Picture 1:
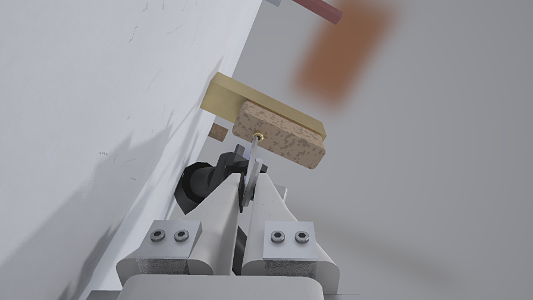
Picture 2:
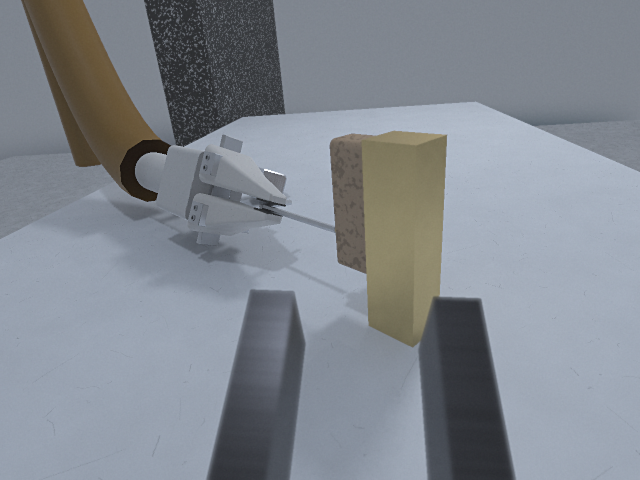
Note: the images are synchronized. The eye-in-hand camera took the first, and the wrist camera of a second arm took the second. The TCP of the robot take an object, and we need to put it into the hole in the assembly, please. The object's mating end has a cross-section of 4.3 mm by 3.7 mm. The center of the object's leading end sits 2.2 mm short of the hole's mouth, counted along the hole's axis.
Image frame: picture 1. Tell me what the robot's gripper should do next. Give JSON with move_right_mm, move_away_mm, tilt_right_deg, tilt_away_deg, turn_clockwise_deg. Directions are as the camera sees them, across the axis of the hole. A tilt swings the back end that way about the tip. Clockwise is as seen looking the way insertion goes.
{"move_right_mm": 1.7, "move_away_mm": 0.3, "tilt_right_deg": 0, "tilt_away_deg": 0, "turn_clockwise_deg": 9}
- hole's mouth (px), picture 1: (257, 137)
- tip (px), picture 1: (255, 138)
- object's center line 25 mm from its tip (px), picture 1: (253, 154)
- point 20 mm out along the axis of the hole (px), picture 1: (256, 150)
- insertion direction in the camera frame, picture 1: [0.02, -0.46, 0.89]
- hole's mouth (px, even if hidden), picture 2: (339, 227)
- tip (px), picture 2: (336, 229)
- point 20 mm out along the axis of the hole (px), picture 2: (316, 220)
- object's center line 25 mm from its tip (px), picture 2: (308, 221)
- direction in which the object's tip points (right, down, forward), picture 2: [0.70, 0.24, -0.67]
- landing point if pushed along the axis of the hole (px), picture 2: (338, 230)
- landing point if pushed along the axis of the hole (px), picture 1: (255, 137)
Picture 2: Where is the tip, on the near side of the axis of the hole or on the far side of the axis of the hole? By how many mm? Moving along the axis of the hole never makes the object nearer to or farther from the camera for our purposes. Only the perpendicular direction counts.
0.7 mm to the far side
